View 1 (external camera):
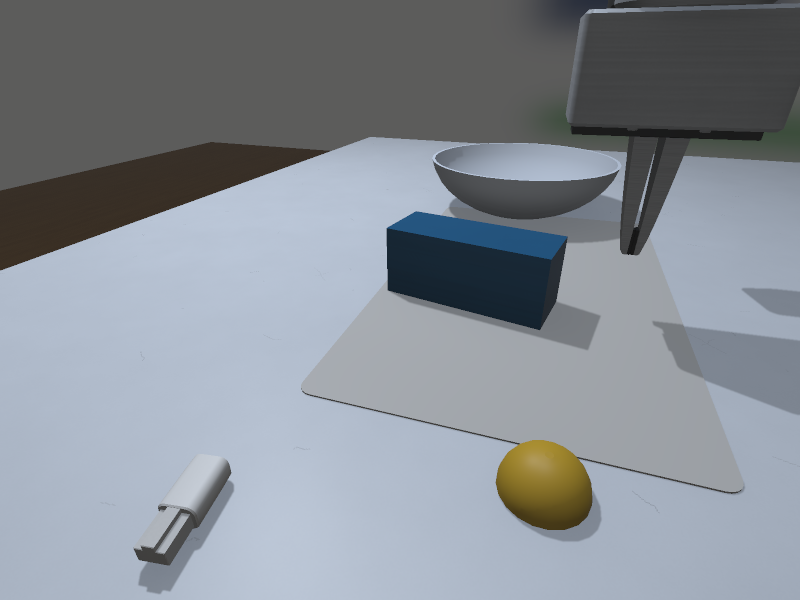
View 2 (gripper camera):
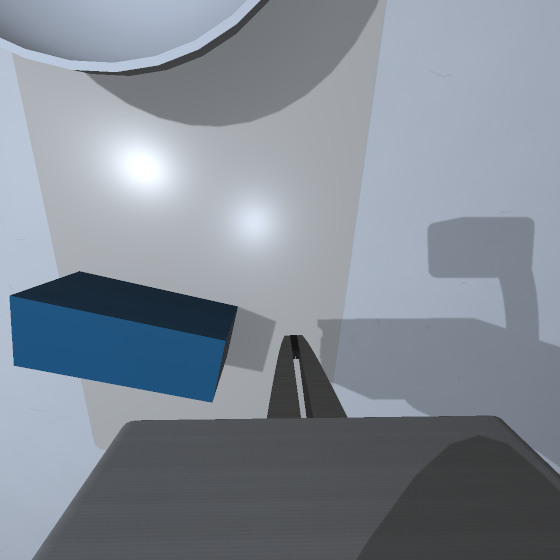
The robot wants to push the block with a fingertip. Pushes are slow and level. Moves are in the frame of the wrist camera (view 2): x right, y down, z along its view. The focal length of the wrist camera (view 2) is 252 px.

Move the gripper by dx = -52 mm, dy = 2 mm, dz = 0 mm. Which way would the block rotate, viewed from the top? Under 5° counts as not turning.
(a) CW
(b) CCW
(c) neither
c

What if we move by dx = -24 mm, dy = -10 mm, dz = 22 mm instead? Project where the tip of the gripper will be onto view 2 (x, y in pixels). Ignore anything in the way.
(254, 315)

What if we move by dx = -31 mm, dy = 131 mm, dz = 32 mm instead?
(246, 513)

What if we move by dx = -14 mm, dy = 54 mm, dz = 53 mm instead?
(271, 391)

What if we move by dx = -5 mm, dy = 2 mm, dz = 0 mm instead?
(284, 341)
